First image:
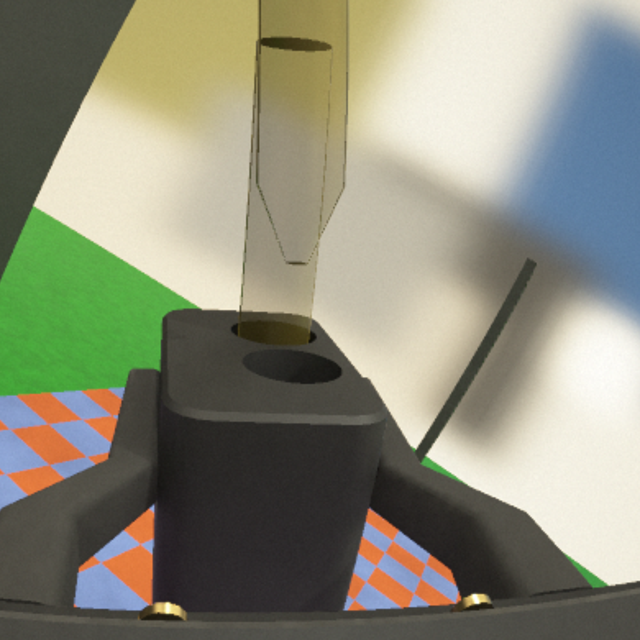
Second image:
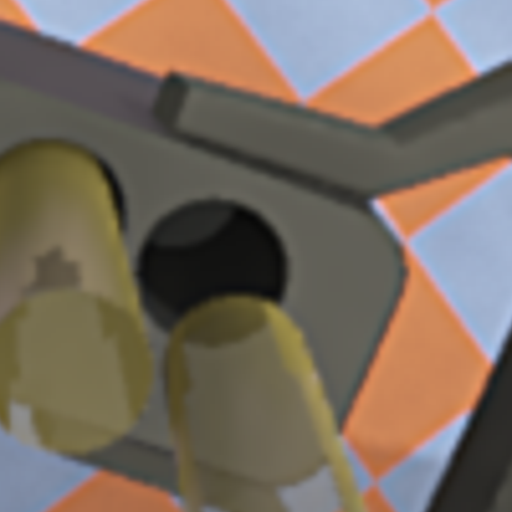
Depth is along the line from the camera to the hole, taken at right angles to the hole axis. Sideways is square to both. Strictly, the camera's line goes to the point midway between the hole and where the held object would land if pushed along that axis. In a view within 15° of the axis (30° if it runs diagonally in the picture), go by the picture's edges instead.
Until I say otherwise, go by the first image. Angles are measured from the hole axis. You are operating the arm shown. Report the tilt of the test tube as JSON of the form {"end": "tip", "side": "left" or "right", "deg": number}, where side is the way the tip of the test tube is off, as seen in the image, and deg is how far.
{"end": "tip", "side": "right", "deg": 2.1}
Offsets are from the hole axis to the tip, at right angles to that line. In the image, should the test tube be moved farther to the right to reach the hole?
Yes
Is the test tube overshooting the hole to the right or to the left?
left
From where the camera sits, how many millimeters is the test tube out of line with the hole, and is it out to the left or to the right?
1.1 mm, to the left
